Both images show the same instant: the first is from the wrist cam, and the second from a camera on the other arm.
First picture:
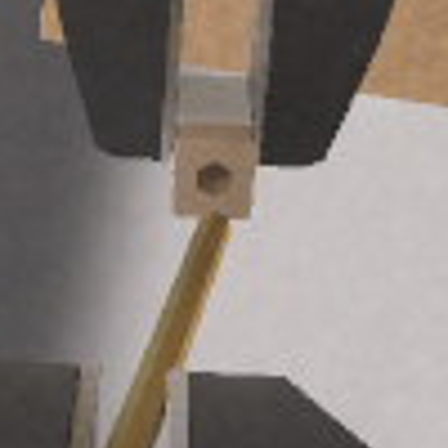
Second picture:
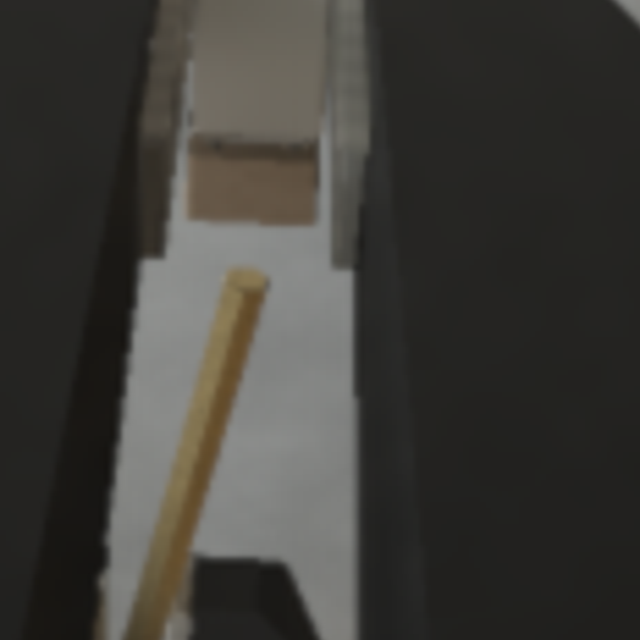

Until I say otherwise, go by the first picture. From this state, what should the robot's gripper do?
Swing the grasped object's rear end 9° to the right, pivoting on its tip. Twist it 8° clockwise, as seen from its rear end. Move the grasped object 1.4 mm toward the viewer. Then guide it straight in.
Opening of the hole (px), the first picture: [214, 179]
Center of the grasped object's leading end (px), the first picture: [215, 225]
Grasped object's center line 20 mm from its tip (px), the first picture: [181, 314]
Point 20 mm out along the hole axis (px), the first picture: [218, 259]
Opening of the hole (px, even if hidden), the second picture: [252, 186]
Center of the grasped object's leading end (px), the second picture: [248, 277]
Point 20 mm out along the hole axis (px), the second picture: [239, 408]
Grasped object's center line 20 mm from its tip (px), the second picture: [191, 476]
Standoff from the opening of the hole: 8.8 mm
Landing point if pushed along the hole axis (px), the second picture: [253, 175]
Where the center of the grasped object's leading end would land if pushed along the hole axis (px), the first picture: [213, 191]
